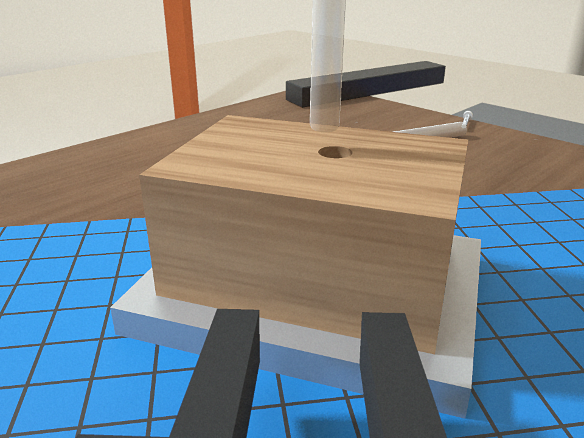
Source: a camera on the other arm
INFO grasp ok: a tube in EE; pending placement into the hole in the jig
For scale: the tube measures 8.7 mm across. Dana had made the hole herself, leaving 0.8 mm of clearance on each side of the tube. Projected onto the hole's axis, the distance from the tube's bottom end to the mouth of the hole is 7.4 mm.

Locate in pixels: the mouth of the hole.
[335, 152]
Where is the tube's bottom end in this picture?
[324, 127]
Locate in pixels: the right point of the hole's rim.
[352, 152]
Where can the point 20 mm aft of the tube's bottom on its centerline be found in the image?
[327, 58]
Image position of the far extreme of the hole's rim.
[335, 146]
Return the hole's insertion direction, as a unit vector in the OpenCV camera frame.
[0.00, 0.89, 0.46]
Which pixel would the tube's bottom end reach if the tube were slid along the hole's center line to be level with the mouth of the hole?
[323, 151]
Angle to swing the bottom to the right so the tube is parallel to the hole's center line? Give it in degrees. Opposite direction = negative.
1
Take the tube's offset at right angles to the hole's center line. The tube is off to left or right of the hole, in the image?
Left
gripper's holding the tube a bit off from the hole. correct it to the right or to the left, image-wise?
to the right
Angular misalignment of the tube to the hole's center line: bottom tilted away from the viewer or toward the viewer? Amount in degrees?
Away, 3°
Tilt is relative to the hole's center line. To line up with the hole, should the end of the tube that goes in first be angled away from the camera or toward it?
toward
